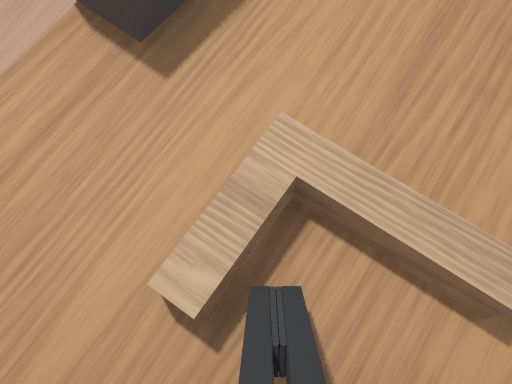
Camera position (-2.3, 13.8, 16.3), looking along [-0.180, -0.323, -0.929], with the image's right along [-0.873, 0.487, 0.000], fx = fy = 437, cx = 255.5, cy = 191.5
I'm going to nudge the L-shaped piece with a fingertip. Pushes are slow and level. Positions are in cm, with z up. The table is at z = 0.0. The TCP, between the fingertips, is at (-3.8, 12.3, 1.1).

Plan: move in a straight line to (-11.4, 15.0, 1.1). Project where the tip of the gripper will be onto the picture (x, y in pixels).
(500, 262)

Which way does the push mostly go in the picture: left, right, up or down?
right

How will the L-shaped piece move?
It slides, and turns counterclockwise by about 15° (seen from above).

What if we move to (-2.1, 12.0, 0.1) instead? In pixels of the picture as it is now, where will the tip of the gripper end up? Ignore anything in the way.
(227, 321)

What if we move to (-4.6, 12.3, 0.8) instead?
(293, 290)
